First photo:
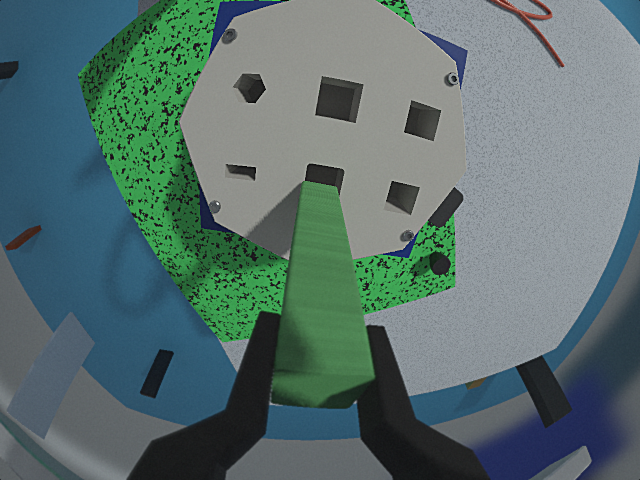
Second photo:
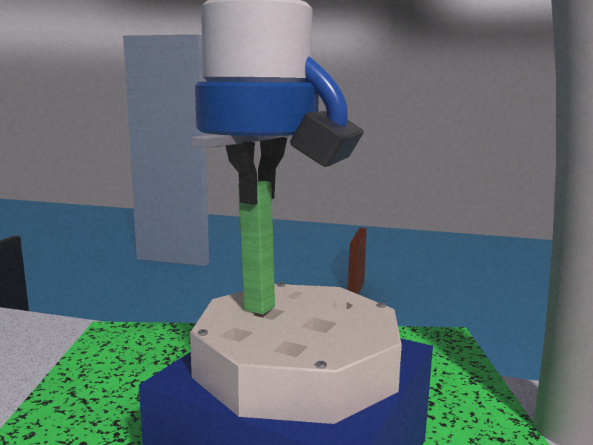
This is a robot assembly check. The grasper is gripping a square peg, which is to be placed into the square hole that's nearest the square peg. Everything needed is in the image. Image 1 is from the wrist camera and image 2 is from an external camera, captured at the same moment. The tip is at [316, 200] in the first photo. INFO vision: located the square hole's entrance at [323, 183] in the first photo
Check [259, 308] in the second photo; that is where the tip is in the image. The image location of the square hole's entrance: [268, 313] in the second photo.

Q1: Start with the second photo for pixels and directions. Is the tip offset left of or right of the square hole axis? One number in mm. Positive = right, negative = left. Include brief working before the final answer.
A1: Tip at [259, 308], square hole at [268, 313]
Gap along the axis ≈ 1.6 mm
Pushed straight in, it lands at [259, 309]
Its miss has a component of 8.4 px left
Scale that way ≈ 1.32 px/mm
Offset = 8.4 / 1.32 = 6.4 mm
Final answer: -6.4
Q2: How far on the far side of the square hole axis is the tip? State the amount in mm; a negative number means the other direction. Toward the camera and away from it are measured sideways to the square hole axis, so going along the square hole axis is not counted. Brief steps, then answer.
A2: The second photo: tip at [259, 308], square hole at [268, 313]
The first photo: tip at [316, 200], square hole at [323, 183]
Let g be the gap along the axis, d the offset away from the second photo's camera, and s the offset to the right in the second photo
s ≈ -6.3 mm
In the second photo it looks 3.8 mm out along the axis: 0.92 g + 0.4 d = 3.8
In the first photo it looks -3.9 mm across the axis (right is positive): -0.96 d - 0.29 s = -3.9
Solving: g = 1.5 mm, d = 6.0 mm
Final answer: 6.0
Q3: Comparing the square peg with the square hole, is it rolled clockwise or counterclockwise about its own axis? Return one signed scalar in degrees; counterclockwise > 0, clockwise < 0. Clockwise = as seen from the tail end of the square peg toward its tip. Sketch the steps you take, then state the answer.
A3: Across its tip, its midline runs from [250, 305] to [269, 310]
Matched to the square hole, that would run from [249, 306] to [269, 310]
So it's rolled about 2° clockwise
Final answer: -2
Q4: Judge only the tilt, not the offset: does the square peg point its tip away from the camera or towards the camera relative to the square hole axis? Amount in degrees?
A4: Towards, 1 degree
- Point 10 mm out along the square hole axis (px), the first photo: [323, 189]
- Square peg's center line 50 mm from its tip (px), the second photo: [257, 244]
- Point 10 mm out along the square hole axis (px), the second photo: [268, 300]
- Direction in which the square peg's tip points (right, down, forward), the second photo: [0.02, 0.97, 0.24]
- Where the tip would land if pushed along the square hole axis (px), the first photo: [316, 198]
